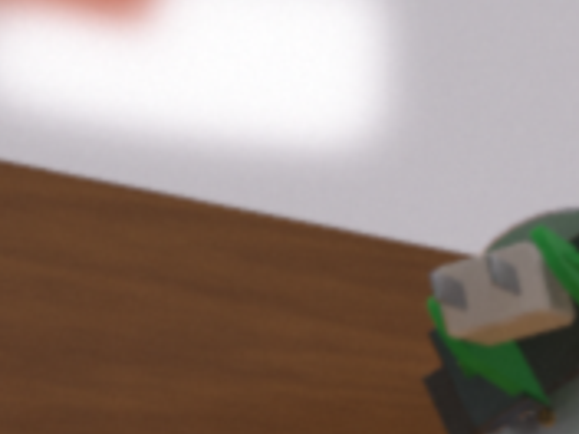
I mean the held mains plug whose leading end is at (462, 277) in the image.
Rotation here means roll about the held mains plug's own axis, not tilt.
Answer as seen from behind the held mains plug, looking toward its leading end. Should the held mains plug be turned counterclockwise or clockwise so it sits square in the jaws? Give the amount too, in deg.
16.6° clockwise

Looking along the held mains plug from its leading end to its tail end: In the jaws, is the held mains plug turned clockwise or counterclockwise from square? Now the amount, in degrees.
16.6° clockwise

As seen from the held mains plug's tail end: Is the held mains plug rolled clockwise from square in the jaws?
No

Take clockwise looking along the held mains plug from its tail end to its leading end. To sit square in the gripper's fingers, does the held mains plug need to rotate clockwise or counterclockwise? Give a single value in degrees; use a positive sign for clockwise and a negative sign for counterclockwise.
16.6
